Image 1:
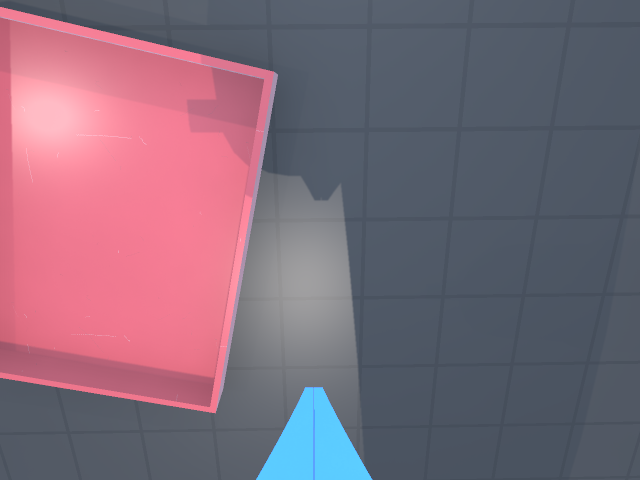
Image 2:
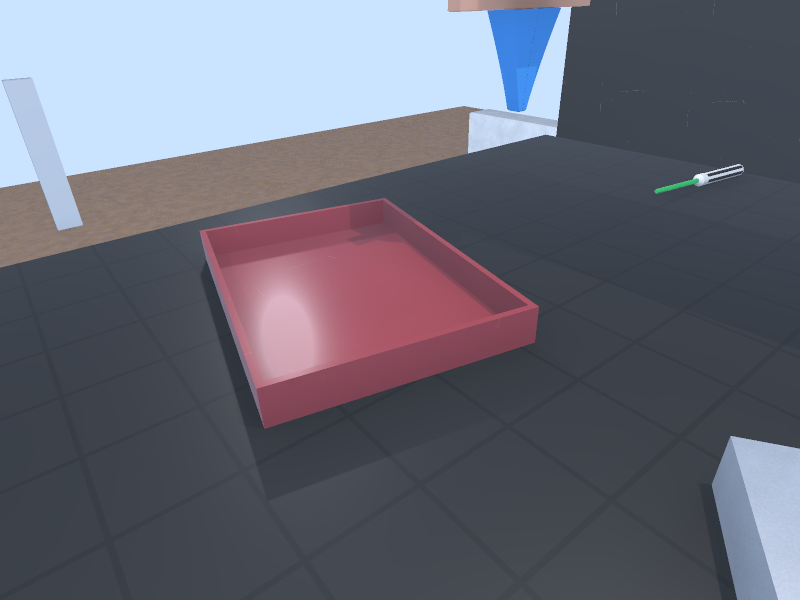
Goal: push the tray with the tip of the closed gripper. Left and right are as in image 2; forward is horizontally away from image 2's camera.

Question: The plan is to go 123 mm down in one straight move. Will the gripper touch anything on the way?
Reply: Yes
